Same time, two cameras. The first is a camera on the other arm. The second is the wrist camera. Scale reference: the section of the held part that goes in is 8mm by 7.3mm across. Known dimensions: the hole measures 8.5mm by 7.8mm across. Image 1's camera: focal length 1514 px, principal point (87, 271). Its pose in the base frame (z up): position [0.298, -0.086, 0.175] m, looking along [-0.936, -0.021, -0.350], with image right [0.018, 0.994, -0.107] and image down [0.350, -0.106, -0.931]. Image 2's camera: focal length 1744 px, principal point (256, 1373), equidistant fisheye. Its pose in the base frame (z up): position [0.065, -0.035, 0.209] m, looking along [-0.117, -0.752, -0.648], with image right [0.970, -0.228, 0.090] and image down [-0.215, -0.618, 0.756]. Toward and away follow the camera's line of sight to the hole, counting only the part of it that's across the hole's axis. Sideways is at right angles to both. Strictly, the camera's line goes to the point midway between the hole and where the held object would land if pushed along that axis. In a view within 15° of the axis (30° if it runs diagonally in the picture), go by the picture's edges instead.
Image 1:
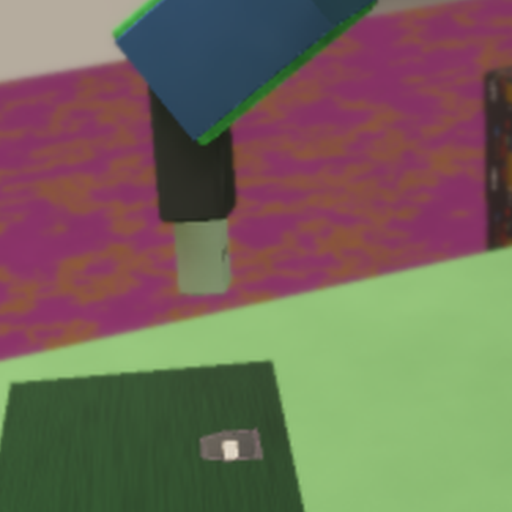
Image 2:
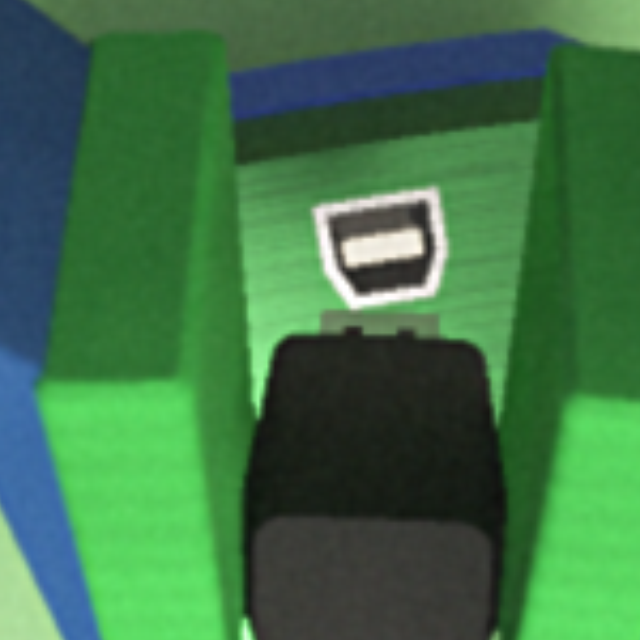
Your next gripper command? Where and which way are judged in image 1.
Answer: Swing the held part's rear end 9.1° toward the camera, pivoting on its leading end. Twist it 10.2° counterclockwise, as seen from its rear end. Move the held part 1.9 mm right and 4.6 mm toward the camera. Then slide it straight in.
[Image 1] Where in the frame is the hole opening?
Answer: (230, 445)
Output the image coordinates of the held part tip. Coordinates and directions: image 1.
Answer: (205, 289)
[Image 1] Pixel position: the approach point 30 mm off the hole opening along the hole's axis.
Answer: (216, 271)
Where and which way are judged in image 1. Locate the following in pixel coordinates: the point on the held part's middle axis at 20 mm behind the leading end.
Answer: (195, 163)
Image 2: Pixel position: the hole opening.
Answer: (384, 249)
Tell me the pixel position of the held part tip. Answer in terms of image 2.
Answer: (378, 357)
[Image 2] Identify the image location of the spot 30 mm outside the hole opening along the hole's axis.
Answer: (453, 340)
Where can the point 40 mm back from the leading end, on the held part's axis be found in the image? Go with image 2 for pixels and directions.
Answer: (372, 581)
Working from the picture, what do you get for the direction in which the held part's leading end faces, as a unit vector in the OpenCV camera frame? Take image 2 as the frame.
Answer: [0.07, -0.77, 0.63]
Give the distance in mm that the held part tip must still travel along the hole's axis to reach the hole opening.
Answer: 25.4 mm
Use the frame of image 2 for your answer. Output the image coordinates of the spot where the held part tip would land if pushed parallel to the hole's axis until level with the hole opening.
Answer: (332, 278)
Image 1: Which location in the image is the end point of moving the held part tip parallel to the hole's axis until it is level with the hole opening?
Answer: (217, 433)
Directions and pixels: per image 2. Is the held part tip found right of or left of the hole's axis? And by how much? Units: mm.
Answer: Left, 5.0 mm
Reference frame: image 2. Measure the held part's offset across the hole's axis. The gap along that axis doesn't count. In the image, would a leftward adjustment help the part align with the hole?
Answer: No
